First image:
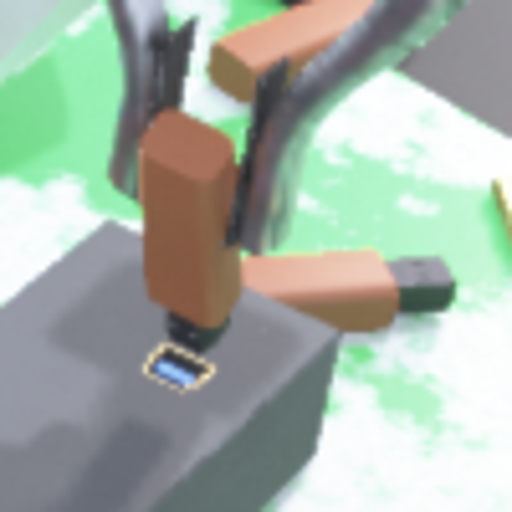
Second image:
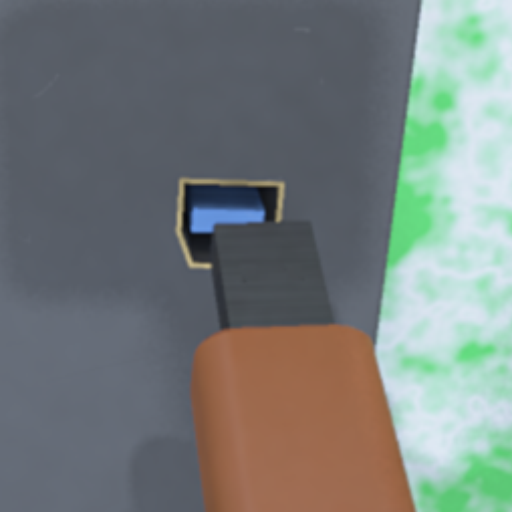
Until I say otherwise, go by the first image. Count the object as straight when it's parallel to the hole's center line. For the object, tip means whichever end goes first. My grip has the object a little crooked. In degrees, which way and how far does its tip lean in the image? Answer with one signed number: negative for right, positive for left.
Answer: -6°
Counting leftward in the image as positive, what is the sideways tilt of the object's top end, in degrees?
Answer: 6°
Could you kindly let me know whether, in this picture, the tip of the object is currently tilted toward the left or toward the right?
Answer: The tip is tilted toward the right.
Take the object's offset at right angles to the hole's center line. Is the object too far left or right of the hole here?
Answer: right
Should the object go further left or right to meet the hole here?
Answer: left
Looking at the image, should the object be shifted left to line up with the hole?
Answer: Yes
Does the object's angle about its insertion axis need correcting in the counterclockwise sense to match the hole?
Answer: No.
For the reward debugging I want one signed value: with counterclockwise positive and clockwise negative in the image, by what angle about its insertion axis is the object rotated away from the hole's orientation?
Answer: 2°
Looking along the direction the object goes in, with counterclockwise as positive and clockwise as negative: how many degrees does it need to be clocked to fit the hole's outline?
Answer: -2°
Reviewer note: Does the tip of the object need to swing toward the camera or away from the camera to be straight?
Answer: The tip needs to swing 23° toward the camera.
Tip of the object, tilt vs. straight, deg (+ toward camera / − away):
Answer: -23°
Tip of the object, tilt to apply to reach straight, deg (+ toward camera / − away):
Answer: 23°
